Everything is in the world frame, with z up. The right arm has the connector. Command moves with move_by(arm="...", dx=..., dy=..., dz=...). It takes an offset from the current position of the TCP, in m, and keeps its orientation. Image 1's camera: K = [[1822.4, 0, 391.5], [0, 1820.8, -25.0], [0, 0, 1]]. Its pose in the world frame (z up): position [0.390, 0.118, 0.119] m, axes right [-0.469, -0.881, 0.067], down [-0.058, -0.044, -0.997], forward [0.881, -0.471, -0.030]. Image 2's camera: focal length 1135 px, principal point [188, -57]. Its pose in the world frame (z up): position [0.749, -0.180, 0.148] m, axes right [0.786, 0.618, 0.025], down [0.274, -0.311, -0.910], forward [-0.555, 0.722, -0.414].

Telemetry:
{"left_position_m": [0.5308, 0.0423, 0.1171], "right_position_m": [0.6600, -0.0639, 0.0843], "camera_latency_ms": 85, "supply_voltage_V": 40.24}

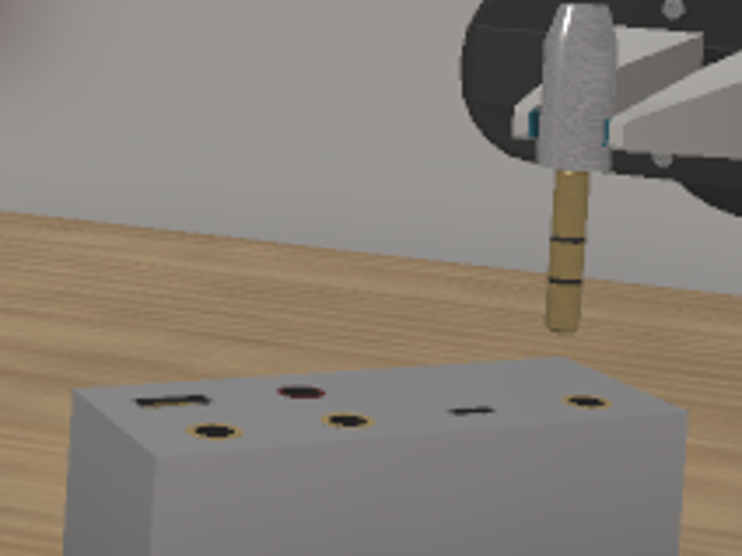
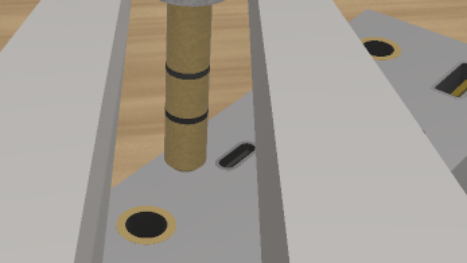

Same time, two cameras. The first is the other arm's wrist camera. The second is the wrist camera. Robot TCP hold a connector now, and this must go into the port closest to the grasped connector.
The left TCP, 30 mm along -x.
move_by(arm="left", dx=-0.0300, dy=0.0000, dz=0.0000)

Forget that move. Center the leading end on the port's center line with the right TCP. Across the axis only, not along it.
move_by(arm="right", dx=-0.0047, dy=-0.0032, dz=0.0000)
